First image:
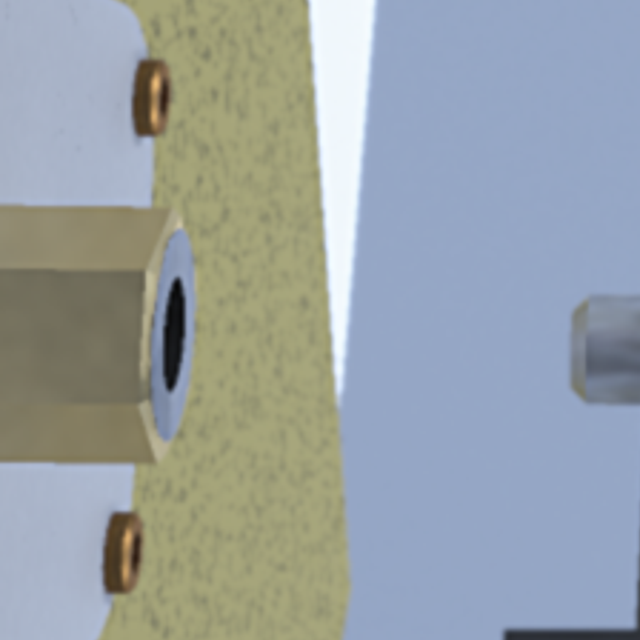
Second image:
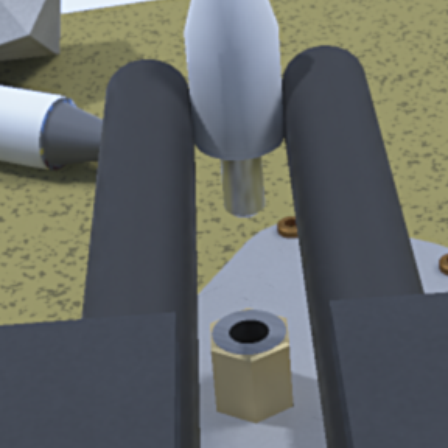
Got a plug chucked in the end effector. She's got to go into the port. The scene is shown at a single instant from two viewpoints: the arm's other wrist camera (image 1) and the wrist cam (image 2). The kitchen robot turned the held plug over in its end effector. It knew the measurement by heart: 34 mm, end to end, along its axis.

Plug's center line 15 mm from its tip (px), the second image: [237, 110]
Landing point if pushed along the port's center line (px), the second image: [254, 330]
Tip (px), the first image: [571, 349]
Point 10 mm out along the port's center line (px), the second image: [244, 272]
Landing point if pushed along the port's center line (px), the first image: [174, 345]
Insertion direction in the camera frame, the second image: [0.08, 0.89, 0.45]
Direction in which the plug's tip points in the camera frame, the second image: [0.08, 0.89, 0.45]
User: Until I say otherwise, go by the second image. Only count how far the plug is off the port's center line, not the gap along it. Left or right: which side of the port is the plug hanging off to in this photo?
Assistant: right
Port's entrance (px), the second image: [249, 331]
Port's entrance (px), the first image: [173, 334]
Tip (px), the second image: [245, 210]
